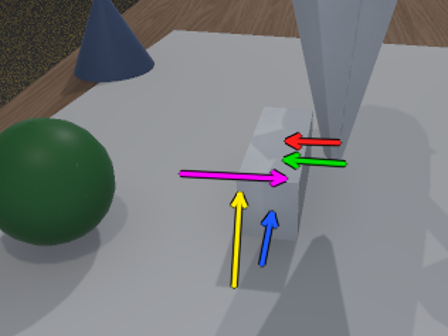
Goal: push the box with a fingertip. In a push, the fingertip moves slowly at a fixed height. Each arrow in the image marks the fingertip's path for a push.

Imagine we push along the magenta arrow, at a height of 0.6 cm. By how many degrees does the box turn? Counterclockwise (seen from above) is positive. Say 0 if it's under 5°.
-32
